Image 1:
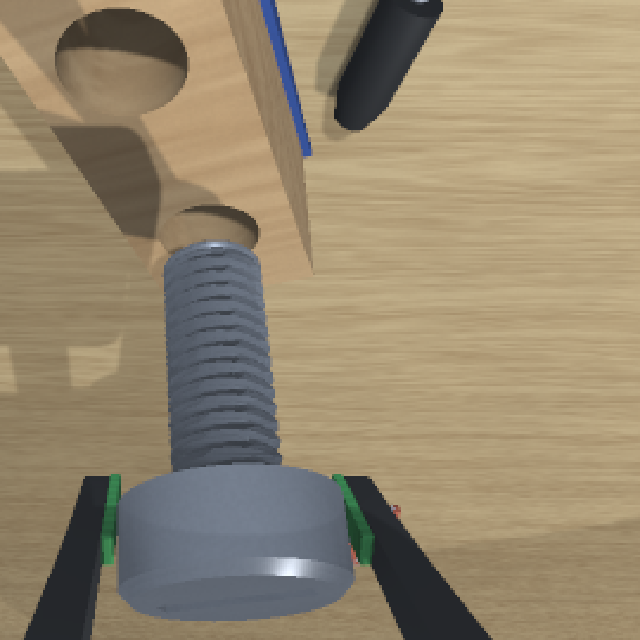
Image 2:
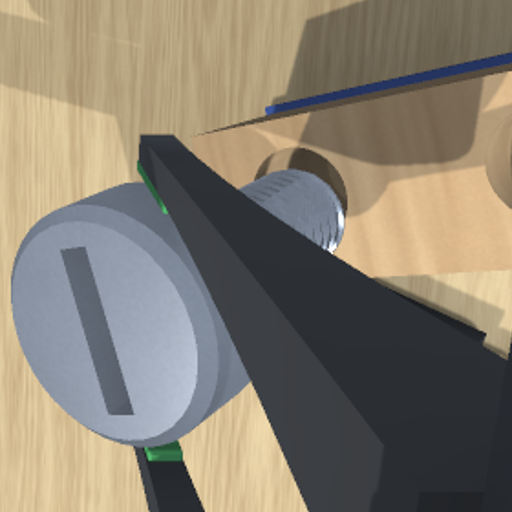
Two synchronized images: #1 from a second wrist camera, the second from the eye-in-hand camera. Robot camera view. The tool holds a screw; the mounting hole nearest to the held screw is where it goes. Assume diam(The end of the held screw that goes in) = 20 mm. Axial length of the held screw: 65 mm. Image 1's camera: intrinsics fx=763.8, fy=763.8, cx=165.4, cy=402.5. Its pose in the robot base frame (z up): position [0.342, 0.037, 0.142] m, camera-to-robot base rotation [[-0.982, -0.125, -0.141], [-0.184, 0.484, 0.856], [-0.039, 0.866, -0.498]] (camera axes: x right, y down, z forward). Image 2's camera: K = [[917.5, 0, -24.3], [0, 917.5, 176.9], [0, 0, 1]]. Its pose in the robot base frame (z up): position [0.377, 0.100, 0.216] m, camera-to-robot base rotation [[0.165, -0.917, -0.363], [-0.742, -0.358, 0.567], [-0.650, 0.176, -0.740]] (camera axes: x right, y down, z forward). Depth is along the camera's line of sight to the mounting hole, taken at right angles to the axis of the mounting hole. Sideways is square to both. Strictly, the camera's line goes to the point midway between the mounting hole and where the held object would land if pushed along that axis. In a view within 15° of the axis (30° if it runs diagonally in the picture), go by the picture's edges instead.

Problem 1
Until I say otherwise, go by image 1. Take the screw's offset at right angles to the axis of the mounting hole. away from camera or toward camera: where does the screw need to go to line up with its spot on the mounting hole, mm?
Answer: away from camera, 6.4 mm

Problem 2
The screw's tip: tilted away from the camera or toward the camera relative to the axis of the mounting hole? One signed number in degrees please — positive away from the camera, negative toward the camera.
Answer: 3

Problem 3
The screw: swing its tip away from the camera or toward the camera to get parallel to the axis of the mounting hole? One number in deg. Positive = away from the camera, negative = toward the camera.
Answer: -3
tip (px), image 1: (211, 269)
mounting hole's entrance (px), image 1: (209, 236)
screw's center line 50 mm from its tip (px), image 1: (229, 510)
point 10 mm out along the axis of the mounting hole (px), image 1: (210, 276)
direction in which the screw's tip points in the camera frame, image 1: [-0.03, -0.89, 0.45]
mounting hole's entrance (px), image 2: (298, 196)
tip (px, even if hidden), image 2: (297, 216)
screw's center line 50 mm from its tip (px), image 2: (154, 298)
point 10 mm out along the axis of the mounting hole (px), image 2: (274, 207)
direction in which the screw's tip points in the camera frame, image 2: [0.69, -0.23, 0.68]
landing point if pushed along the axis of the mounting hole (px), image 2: (327, 202)
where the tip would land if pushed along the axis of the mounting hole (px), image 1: (210, 217)

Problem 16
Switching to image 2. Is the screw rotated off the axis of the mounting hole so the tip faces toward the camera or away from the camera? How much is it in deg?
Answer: away, 1°

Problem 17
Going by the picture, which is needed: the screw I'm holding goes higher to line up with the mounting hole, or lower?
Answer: higher

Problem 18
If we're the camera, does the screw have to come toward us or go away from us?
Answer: away from us
